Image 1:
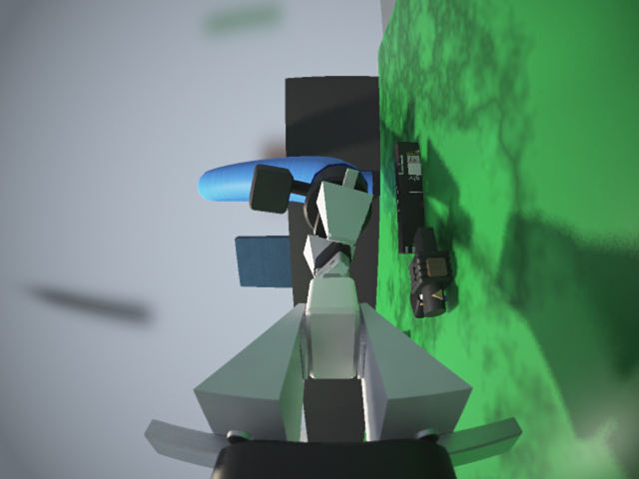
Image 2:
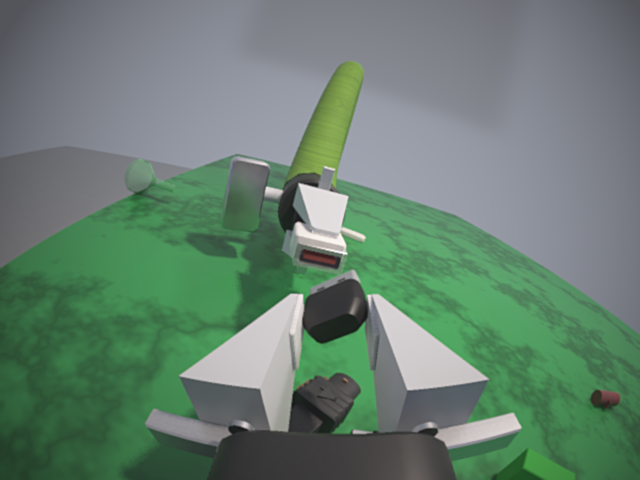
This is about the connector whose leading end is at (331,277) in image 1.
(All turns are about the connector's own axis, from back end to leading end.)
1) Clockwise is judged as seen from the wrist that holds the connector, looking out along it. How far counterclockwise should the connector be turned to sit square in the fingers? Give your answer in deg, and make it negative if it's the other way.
-27
